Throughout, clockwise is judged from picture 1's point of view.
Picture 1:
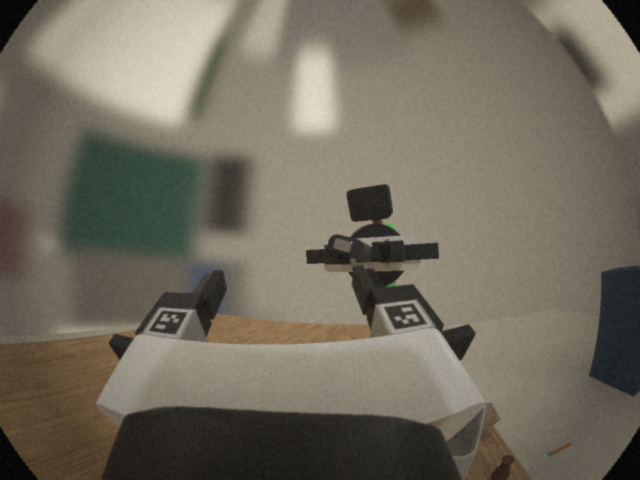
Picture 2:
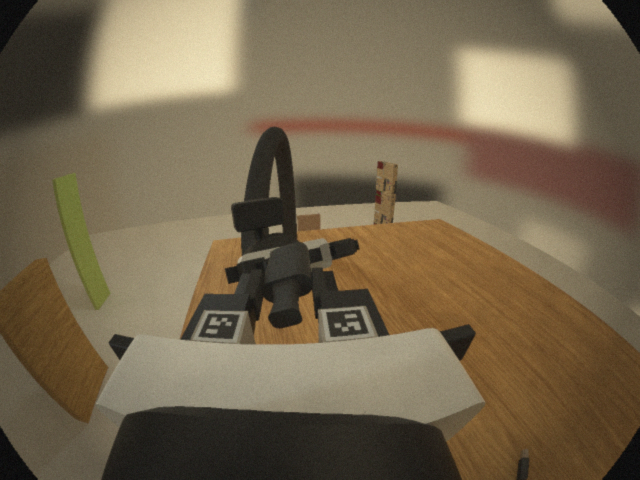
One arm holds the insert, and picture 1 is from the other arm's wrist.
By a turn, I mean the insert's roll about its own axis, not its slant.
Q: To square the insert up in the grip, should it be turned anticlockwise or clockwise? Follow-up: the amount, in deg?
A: Anticlockwise, 17°

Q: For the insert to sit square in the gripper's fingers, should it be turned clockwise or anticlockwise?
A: Anticlockwise
